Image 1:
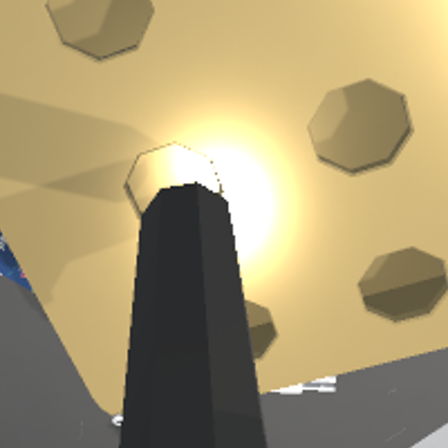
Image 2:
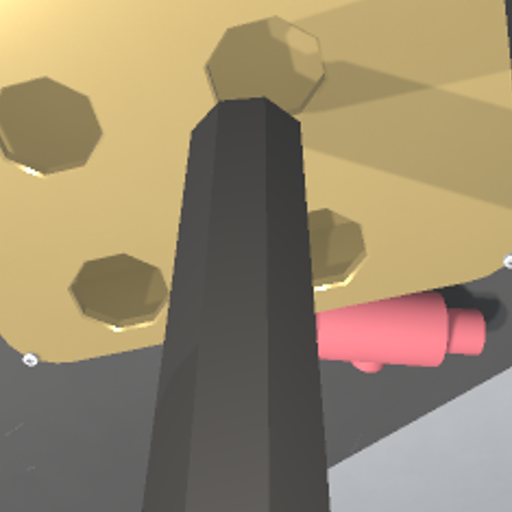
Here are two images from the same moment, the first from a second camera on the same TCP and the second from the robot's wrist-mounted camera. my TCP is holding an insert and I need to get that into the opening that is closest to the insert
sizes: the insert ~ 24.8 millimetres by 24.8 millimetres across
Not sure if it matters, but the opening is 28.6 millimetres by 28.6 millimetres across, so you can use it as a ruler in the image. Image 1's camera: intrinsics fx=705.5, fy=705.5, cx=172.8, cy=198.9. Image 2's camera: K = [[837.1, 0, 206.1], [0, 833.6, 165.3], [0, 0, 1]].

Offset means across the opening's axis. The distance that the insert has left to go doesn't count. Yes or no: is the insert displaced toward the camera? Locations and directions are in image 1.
Yes

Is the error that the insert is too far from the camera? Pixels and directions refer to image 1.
No

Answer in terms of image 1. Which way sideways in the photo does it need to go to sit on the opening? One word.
left

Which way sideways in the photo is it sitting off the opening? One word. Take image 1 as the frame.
right

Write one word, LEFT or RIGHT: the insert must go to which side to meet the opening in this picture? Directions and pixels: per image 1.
LEFT

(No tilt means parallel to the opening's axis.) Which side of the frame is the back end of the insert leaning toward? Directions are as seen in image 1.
Right

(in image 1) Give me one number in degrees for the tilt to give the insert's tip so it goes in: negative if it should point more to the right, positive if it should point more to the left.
-2.4°

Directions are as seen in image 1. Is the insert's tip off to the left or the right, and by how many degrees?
The left, 2.4°
